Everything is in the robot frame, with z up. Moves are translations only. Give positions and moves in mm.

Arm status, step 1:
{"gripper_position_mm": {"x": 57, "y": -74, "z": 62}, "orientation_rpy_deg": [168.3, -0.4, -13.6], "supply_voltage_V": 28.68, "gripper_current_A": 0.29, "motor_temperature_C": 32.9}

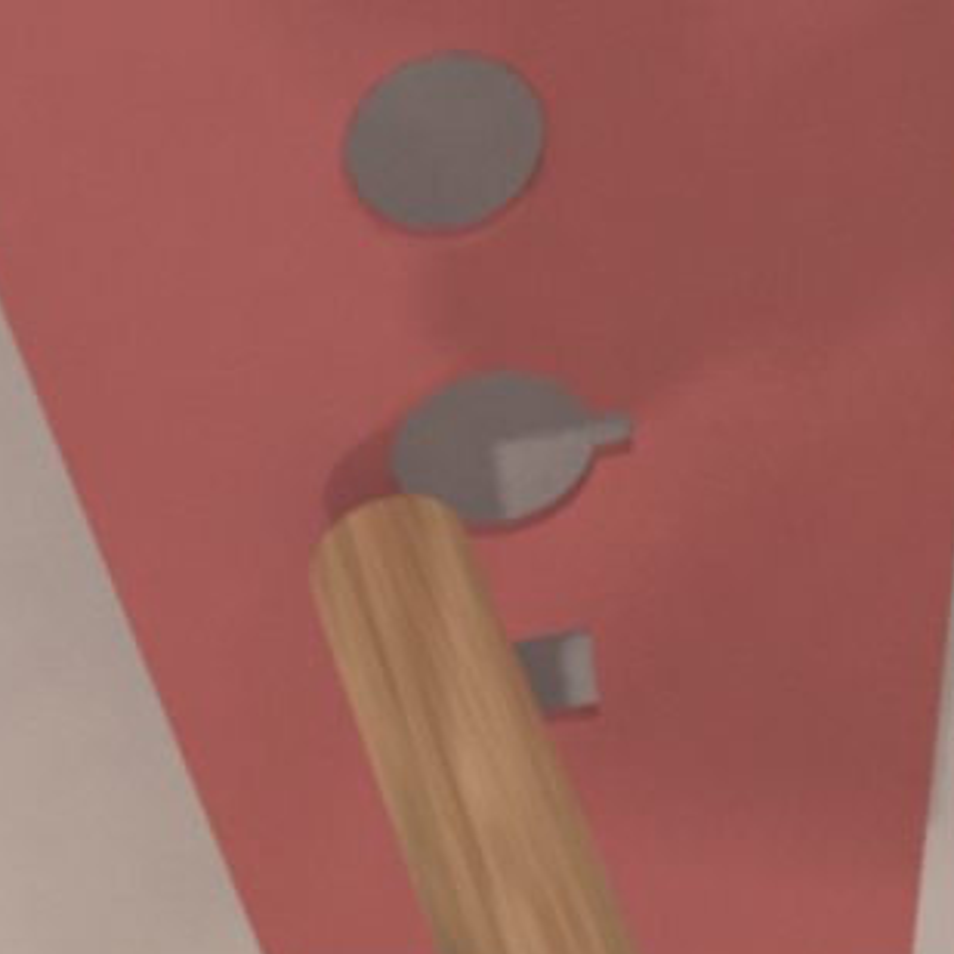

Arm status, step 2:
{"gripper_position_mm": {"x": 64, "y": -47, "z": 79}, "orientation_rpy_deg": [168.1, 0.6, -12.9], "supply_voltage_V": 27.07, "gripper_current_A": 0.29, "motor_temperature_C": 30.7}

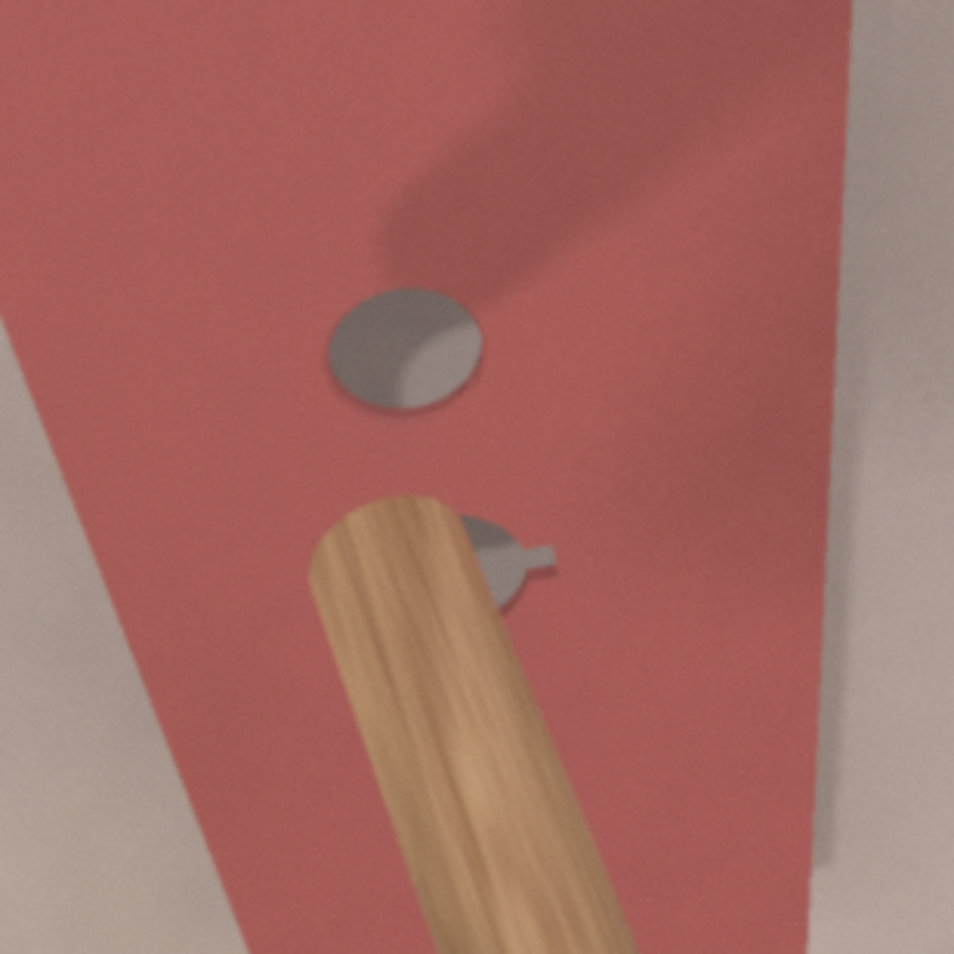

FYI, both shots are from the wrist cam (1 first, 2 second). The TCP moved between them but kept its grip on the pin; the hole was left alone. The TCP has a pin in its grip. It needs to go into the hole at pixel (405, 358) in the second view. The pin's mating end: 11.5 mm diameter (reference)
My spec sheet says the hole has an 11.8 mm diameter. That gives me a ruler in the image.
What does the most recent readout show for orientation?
[168.1, 0.6, -12.9]

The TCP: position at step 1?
{"x": 57, "y": -74, "z": 62}
